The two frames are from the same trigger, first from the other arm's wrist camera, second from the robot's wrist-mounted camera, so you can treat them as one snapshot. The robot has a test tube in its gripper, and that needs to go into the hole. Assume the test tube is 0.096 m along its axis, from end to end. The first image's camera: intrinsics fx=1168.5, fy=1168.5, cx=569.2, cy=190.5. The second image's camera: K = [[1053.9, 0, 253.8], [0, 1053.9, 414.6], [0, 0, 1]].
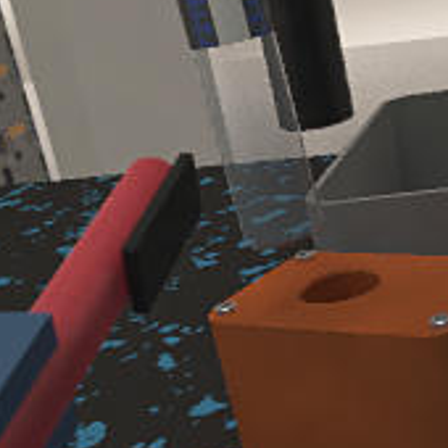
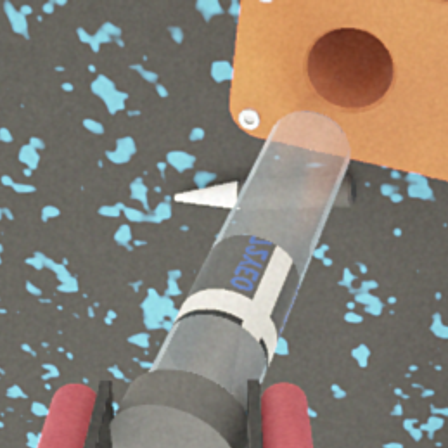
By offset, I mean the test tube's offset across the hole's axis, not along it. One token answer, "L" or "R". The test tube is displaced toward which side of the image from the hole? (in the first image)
L
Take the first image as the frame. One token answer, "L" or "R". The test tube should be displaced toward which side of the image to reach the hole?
R
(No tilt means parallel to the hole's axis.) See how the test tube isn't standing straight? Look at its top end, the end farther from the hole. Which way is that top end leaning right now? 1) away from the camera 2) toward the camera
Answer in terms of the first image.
1
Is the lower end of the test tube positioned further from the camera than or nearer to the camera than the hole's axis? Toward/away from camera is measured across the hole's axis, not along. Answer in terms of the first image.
nearer
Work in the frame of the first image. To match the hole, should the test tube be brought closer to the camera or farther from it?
Farther
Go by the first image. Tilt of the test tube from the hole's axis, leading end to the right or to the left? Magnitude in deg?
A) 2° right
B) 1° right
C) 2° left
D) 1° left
A
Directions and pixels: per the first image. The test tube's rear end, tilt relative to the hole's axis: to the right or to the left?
left
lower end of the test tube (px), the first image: [286, 236]
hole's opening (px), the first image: [340, 285]
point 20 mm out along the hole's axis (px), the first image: [323, 209]
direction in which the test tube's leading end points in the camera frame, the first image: [0.19, 0.94, 0.27]
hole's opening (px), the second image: [349, 70]
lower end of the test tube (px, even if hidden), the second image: [310, 146]
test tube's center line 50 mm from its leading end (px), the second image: [248, 283]
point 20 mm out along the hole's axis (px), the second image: [334, 118]
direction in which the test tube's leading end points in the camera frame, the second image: [0.27, -0.70, 0.66]
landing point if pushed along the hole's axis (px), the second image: [323, 106]
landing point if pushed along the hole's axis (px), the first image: [301, 301]
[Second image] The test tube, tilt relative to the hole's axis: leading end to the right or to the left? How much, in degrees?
right, 4°
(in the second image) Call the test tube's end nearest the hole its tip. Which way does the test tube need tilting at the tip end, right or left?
Left
